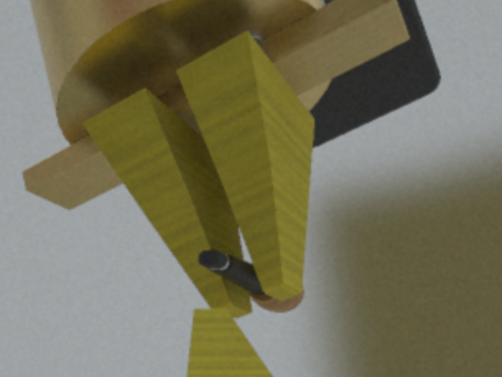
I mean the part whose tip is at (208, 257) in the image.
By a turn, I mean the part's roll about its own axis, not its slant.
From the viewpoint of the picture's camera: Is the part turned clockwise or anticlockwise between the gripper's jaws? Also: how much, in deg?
Clockwise, 18 degrees
